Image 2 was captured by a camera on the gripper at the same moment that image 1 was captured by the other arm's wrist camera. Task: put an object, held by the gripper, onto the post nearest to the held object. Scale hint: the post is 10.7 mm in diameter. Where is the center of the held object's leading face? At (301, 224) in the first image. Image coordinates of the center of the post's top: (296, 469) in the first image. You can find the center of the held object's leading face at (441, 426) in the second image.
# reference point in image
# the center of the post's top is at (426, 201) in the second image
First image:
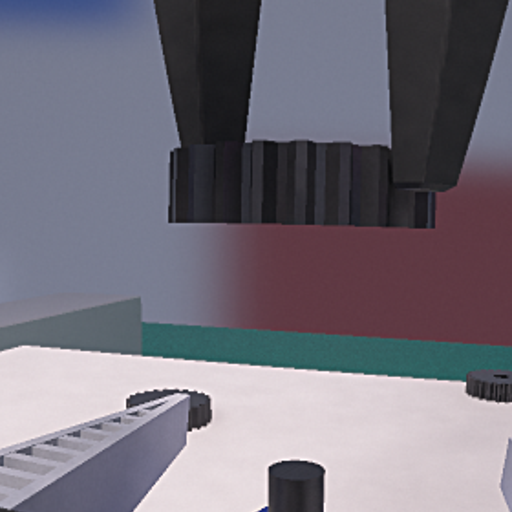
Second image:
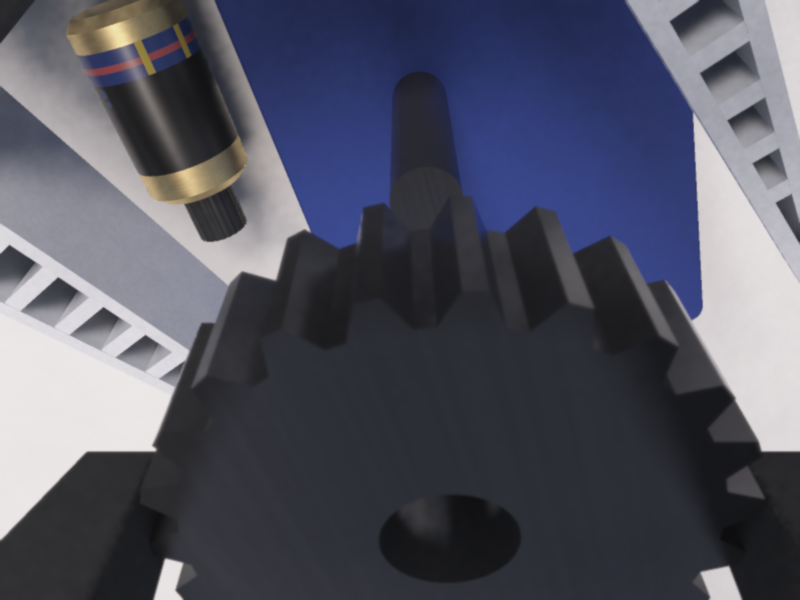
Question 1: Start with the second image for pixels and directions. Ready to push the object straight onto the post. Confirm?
Yes. It's lined up and straight, so push it straight on.
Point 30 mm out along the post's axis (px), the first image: (299, 309)
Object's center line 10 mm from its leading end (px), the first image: (303, 167)
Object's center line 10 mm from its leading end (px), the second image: (448, 517)
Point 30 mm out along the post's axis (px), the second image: (435, 326)
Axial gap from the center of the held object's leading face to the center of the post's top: 45 mm
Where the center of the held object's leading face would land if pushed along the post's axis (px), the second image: (426, 201)
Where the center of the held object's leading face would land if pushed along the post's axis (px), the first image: (296, 469)
